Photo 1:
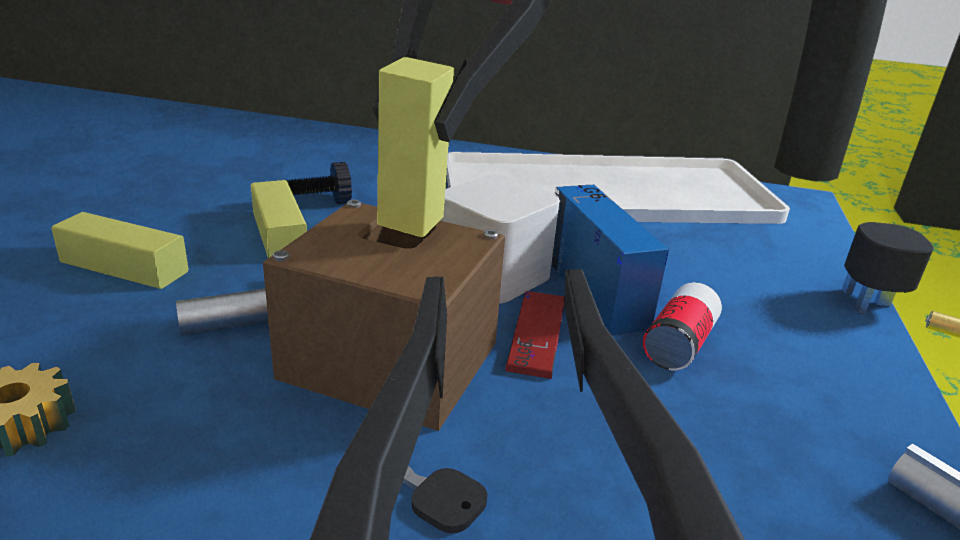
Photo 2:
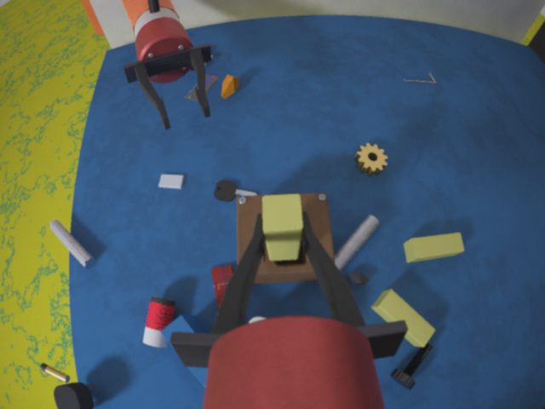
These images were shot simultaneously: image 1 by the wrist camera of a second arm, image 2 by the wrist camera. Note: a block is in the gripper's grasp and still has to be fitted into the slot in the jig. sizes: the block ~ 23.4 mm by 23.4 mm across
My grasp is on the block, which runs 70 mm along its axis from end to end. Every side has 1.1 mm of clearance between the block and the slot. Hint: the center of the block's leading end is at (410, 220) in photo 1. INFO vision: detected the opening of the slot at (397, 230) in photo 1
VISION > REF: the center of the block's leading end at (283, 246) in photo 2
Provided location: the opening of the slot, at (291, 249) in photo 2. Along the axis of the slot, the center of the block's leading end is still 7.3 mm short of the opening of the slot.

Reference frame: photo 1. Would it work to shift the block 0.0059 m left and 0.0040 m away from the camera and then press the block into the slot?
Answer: Not yet. Swing the block's top 4° away from the camera, pivoting on its lower end. Then make that move, and push it straight in.
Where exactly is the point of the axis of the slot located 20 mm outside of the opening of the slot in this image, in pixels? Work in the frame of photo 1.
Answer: (398, 190)
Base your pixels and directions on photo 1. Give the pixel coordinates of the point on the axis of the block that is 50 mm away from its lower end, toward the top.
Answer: (415, 115)
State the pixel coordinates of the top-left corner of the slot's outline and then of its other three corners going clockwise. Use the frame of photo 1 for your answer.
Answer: (359, 235), (385, 214), (434, 225), (410, 247)
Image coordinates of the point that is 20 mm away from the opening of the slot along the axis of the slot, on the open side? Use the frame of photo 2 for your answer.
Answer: (292, 243)
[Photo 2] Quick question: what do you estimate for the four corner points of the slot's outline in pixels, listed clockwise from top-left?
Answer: (275, 235), (304, 234), (307, 263), (276, 264)
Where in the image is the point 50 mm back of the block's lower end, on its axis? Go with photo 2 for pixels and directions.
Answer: (282, 224)
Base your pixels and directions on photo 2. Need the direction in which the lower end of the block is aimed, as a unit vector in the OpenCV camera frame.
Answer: [0.04, 0.41, 0.91]
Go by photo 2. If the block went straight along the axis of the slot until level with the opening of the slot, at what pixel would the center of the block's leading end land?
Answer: (282, 248)
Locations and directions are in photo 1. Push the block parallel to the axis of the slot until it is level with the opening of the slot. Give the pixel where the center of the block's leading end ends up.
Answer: (410, 234)
